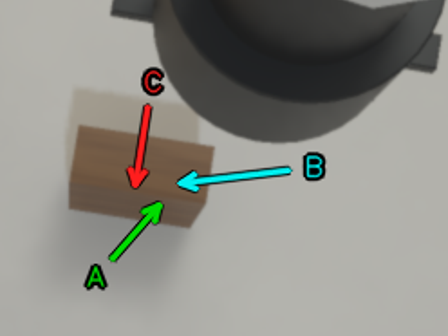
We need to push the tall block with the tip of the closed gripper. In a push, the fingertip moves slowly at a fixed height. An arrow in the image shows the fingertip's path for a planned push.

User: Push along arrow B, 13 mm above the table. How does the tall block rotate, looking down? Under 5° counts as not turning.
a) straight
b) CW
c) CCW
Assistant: a
